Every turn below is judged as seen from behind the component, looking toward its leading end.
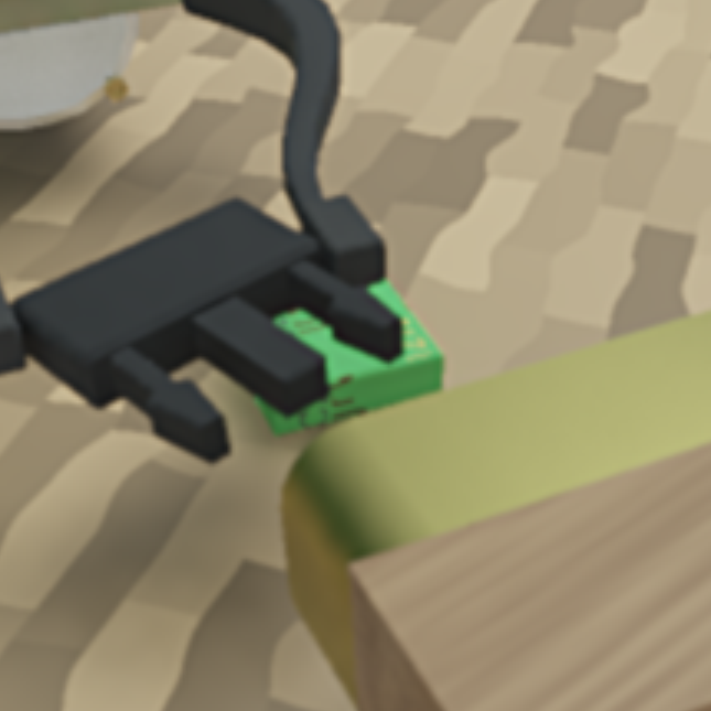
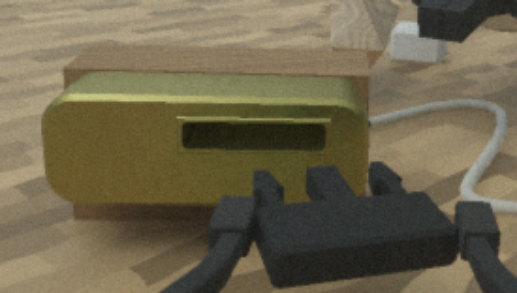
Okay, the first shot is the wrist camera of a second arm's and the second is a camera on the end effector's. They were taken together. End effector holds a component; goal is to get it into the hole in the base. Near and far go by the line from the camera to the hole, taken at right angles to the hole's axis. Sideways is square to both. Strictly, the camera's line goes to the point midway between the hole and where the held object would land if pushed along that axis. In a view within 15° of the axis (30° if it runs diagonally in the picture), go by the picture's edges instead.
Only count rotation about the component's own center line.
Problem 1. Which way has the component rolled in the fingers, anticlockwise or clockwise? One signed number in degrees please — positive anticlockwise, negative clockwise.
-2.2
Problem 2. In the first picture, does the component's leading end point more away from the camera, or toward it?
Toward
